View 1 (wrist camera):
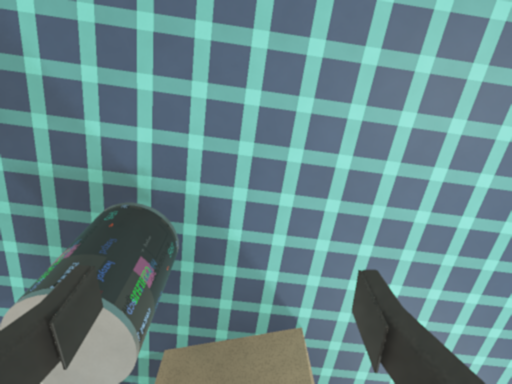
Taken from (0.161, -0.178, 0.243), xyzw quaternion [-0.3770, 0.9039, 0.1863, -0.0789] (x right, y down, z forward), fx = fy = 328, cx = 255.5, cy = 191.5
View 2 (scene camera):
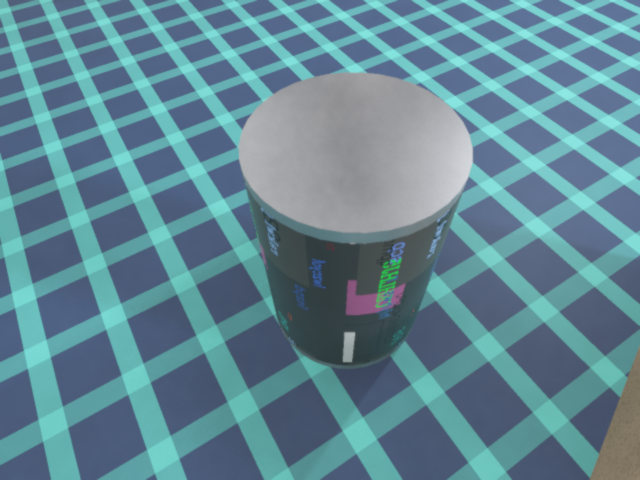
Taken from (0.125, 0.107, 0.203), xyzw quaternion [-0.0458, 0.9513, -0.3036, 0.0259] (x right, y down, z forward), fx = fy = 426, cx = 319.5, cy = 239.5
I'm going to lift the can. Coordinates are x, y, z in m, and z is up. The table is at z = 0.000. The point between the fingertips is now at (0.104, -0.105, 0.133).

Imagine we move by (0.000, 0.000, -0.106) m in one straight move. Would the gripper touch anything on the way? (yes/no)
no
